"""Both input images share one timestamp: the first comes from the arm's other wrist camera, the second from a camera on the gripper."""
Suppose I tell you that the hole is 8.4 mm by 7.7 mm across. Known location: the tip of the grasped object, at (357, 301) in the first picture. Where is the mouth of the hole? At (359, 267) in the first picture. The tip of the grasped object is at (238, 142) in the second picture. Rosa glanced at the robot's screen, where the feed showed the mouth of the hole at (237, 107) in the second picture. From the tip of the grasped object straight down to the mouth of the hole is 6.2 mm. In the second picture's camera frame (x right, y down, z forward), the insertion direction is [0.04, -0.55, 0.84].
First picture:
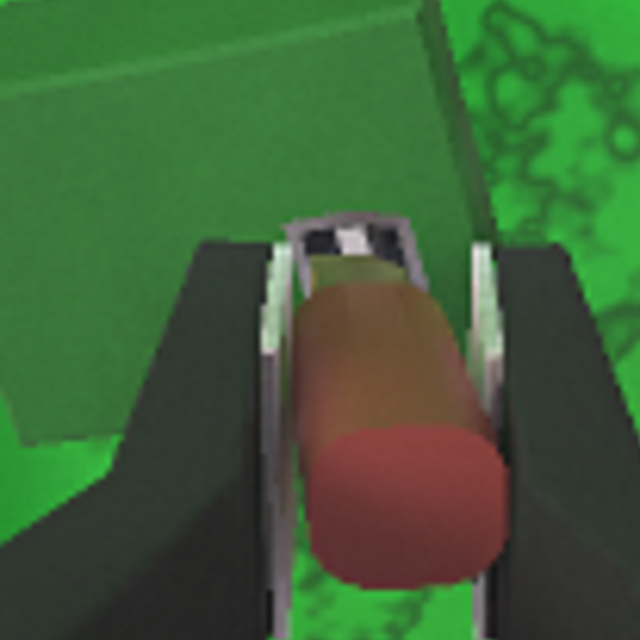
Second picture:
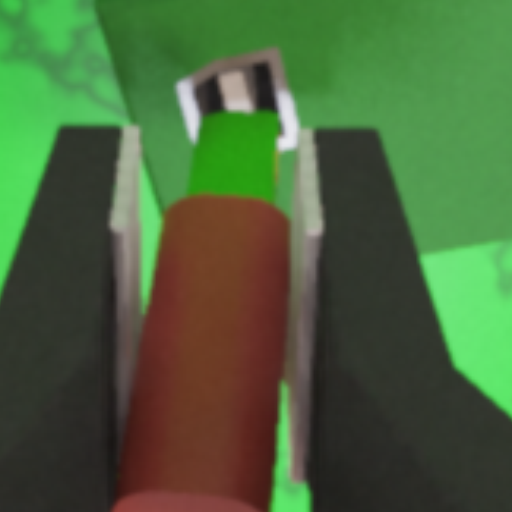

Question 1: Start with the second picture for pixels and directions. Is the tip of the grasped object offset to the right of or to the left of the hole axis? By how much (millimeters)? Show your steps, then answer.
Tip at (238, 142), hole at (237, 107)
Gap along the axis ≈ 6.2 mm
Pushed straight in, it lands at (238, 109)
Its miss has a component of 0.6 px to the right
Scale that way ≈ 10.66 px/mm
Offset = 0.6 / 10.66 = 0.1 mm
Final answer: 0.1 mm right

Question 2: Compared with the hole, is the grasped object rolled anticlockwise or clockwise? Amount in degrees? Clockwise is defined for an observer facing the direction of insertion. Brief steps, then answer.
Across its tip, its midline runs from (198, 139) to (279, 144)
Matched to the hole, that would run from (199, 147) to (278, 137)
So it's rolled about 14° clockwise
Final answer: 14° clockwise

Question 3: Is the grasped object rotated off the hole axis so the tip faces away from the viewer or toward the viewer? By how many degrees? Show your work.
Tip at (238, 142)
30 mm back along its center line: (206, 407)
If it were straight, that would be at (241, 349)
The difference has a component of 64.2 px away from the viewer
At about 10.45 px/mm, that's 64.2 / 10.45 = 6.1 mm
Its rear end leans asin(6.1 / 30) = 12° that way, so its tip points toward the viewer
Final answer: 12° toward

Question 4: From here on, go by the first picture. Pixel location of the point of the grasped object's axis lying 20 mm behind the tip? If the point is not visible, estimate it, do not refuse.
(377, 385)

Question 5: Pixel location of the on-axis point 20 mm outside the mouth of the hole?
(355, 394)

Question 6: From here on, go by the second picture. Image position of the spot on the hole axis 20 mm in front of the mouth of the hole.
(239, 224)

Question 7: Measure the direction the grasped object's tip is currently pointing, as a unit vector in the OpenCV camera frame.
[0.12, -0.70, 0.70]

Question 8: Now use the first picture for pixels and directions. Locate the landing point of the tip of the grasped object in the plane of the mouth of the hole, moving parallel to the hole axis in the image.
(358, 265)
